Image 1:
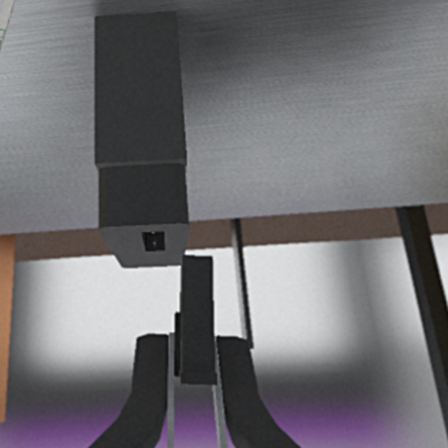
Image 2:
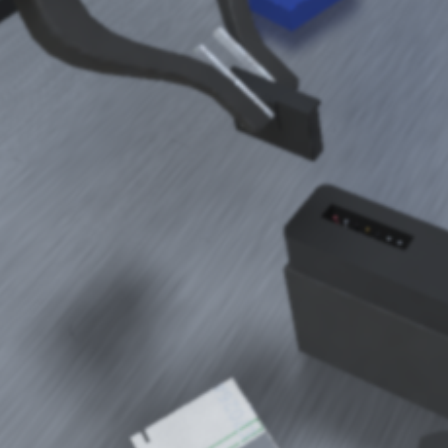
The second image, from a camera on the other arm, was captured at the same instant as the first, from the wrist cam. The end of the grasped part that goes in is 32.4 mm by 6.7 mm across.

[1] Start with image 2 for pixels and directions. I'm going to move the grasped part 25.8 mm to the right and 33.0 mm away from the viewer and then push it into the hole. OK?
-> Not yet. That move goes the wrong way. Tilt the grasped part's back end 5 degrees away from the viewer, pivoting on its leading end. Move the grasped part 25.8 mm to the right and 33.0 mm toward the viewer. Then push it straight in.
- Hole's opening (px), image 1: [154, 242]
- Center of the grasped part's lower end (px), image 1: [194, 263]
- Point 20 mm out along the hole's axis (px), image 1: [156, 305]
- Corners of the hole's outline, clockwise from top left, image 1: [140, 232], [164, 230], [165, 250], [145, 251]
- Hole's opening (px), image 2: [367, 226]
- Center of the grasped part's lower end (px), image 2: [279, 140]
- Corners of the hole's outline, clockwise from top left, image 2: [331, 203], [415, 236], [404, 251], [320, 217]
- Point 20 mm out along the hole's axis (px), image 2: [364, 186]
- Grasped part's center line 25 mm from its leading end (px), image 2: [270, 89]
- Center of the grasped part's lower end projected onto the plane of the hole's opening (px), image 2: [284, 167]
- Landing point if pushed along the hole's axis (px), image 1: [190, 208]
